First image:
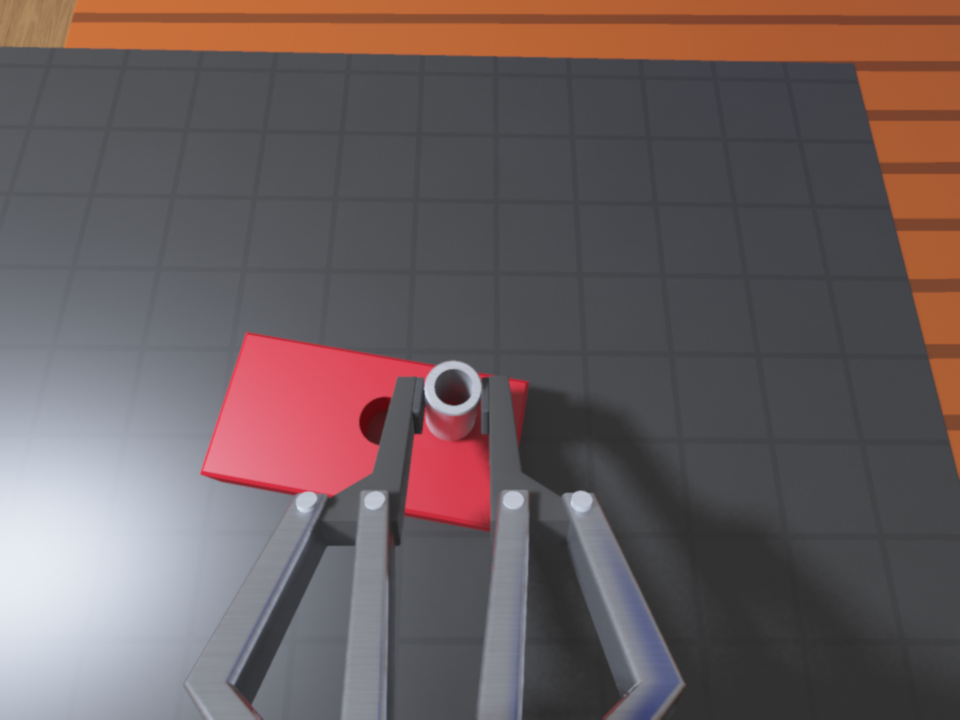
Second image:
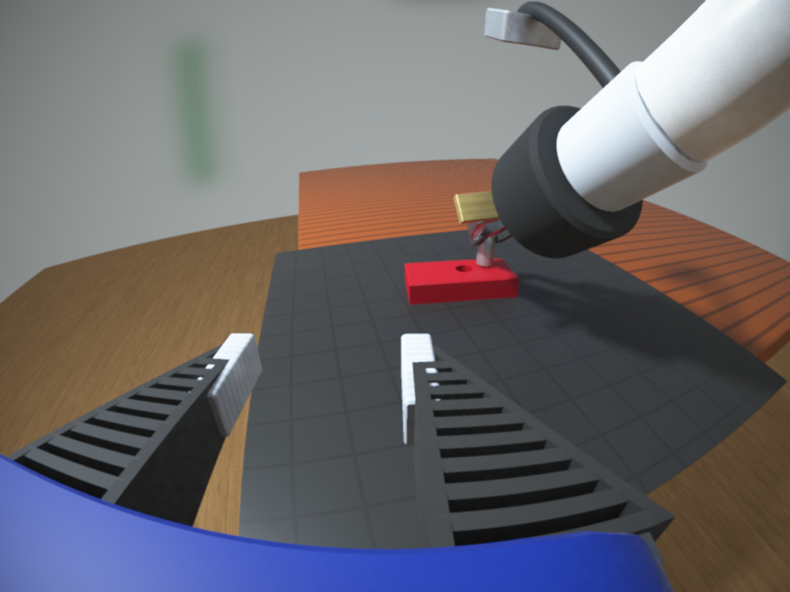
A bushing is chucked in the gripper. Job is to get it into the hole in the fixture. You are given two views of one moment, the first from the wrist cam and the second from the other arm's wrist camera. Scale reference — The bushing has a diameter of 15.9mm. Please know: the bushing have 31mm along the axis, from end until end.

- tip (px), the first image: [450, 416]
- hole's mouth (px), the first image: [384, 420]
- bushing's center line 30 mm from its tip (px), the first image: [453, 388]
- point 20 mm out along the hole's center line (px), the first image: [375, 404]
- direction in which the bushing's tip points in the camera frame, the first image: [-0.08, 0.35, 0.93]
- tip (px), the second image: [484, 263]
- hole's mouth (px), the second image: [464, 268]
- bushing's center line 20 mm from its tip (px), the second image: [486, 242]
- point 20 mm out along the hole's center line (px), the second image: [464, 248]
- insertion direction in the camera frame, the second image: [0.05, 0.89, 0.45]
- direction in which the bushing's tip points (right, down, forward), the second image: [0.00, 0.91, 0.42]
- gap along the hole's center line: 2 mm
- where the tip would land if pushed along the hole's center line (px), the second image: [484, 265]
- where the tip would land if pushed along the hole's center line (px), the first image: [450, 418]
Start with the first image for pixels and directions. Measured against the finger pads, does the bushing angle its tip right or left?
left
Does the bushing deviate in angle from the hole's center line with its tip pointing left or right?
left
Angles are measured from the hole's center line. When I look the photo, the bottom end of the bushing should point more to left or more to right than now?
right
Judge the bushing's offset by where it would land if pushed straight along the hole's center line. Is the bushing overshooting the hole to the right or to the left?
right
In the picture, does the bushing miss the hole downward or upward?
It misses upward in the picture.
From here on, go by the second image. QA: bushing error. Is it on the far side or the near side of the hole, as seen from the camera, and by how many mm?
Far side, 10 mm
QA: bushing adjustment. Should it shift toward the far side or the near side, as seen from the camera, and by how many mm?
Near side, 10 mm
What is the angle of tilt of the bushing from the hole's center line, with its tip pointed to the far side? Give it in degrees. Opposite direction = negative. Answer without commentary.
-3
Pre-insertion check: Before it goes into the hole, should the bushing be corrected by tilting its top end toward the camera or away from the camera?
Its top end should be tilted 3° toward the camera.
